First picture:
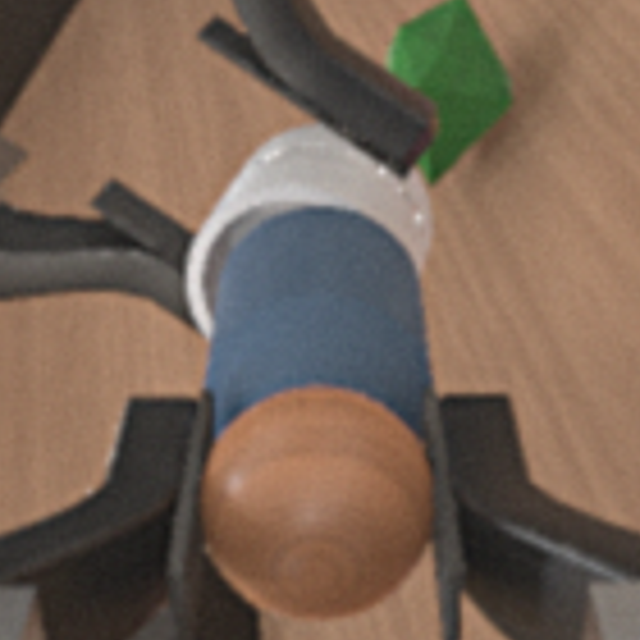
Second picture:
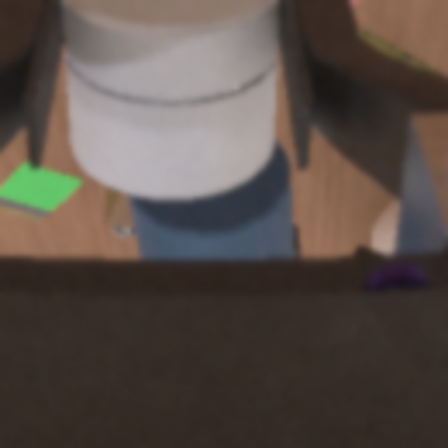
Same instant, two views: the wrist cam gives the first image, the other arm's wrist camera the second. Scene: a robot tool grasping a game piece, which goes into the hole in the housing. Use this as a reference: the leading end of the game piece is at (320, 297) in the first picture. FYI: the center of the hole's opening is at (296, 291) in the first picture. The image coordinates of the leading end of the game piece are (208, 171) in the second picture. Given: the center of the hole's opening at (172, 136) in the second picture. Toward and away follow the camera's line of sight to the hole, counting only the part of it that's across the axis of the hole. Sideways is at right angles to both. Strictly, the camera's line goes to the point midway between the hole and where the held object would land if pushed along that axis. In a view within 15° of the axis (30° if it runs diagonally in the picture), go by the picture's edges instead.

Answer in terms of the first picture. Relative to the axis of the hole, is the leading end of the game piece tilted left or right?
Left

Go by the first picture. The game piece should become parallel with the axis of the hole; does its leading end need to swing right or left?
Right
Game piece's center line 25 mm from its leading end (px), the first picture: (318, 411)
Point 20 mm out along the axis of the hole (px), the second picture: (173, 248)
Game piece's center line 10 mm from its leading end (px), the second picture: (213, 218)
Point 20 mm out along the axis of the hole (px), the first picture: (258, 369)

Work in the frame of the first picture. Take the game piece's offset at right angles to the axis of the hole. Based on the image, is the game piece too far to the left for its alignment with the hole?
No
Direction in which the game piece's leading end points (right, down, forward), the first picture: [-0.01, -0.43, 0.90]
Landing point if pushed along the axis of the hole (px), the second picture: (208, 128)
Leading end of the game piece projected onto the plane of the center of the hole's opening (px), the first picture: (332, 271)

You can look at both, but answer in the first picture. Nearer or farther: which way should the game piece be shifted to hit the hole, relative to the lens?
Farther

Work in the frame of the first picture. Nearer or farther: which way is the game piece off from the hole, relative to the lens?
Nearer

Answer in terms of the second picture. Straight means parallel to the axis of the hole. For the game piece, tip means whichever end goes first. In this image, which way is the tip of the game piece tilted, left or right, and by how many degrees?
Left, 5 degrees
